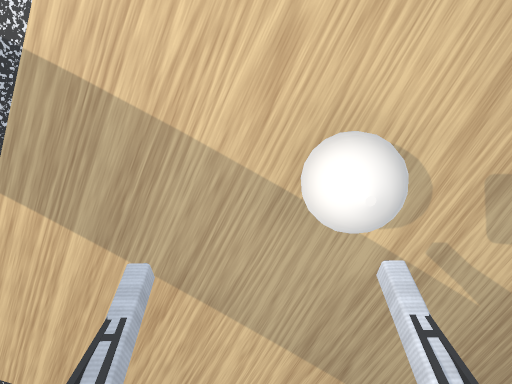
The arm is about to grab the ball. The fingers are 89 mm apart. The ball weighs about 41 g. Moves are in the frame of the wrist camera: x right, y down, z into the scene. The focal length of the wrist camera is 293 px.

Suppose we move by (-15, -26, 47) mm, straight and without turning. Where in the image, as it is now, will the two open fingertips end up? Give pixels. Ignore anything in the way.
(155, 200) and (315, 198)

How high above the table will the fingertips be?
14 mm

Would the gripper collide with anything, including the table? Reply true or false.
true

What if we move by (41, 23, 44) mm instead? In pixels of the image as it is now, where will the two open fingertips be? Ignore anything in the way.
(257, 290) and (420, 288)

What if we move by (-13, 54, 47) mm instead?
(158, 344) and (319, 342)

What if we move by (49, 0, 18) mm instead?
(273, 260) and (469, 258)

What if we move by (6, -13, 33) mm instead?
(187, 227) and (362, 225)

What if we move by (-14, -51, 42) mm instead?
(154, 153) and (320, 152)

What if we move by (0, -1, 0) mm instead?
(152, 268) and (378, 265)

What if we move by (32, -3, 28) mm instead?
(239, 248) and (420, 246)
